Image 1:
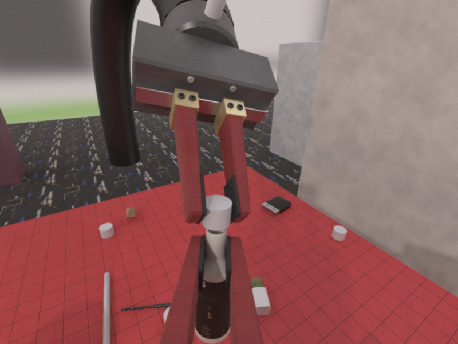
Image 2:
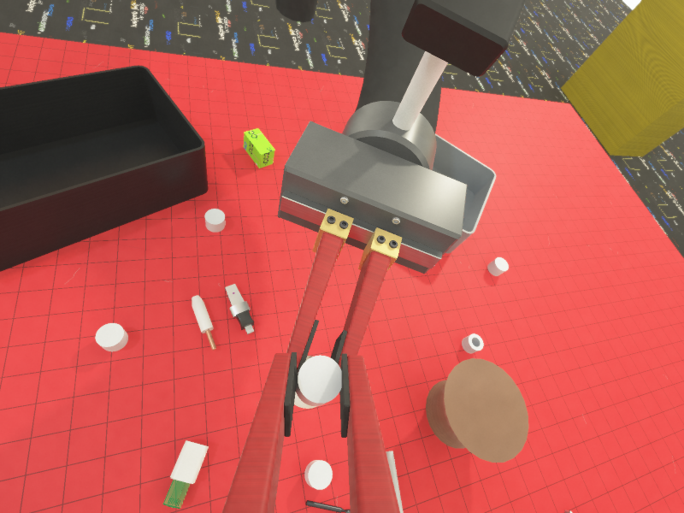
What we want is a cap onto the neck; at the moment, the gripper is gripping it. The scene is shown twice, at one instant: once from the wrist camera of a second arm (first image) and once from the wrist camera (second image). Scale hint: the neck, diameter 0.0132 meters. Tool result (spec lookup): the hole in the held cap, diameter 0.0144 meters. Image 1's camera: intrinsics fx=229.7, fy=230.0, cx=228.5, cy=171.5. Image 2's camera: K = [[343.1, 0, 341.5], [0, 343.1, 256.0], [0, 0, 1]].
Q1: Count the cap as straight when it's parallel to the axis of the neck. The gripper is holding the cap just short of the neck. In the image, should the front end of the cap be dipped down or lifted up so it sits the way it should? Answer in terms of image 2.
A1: up

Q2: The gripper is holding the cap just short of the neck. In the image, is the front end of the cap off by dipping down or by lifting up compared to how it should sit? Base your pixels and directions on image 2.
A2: down

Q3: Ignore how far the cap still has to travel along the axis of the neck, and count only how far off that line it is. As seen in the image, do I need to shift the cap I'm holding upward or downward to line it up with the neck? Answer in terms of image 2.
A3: upward
